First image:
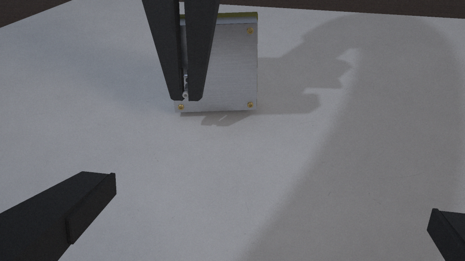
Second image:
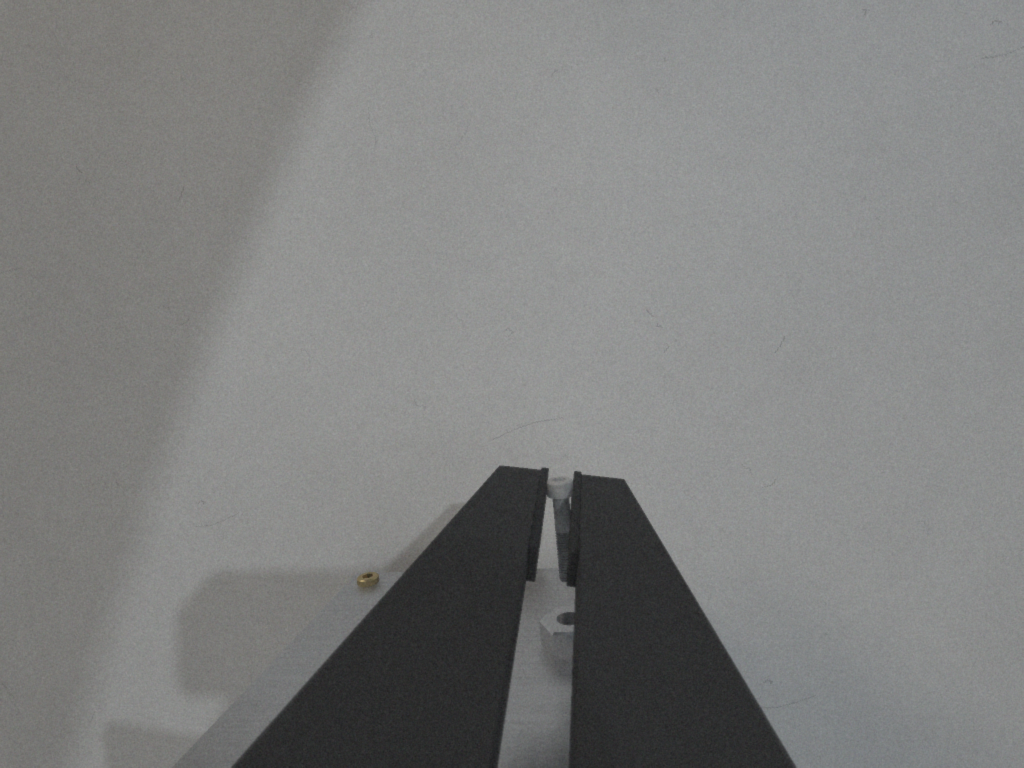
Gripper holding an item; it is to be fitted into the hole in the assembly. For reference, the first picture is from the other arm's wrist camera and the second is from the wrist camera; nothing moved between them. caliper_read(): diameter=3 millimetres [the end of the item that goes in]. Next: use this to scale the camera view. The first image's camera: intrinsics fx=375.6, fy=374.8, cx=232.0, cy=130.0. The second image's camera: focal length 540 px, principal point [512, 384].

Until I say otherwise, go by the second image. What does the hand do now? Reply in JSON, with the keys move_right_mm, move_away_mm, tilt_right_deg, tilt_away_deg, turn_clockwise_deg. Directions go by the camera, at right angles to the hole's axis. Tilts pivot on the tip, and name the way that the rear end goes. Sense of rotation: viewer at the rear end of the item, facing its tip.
{"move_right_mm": -0.3, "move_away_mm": -0.4, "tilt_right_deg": 0, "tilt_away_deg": 0, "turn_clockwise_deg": 0}

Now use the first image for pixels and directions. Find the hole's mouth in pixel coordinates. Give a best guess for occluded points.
[188, 80]

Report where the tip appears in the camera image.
[187, 84]

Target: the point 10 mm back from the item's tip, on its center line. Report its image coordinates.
[186, 90]

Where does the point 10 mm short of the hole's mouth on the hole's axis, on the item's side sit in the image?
[187, 86]

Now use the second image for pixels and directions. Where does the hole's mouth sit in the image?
[569, 618]

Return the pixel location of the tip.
[567, 579]

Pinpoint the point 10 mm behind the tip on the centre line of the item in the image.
[563, 523]

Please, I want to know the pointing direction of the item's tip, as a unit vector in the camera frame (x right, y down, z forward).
[0.09, 0.99, 0.08]

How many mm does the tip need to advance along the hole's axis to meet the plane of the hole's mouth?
6.9 mm

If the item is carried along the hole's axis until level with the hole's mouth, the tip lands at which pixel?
[570, 617]

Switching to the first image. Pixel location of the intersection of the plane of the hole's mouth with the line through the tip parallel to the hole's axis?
[188, 80]
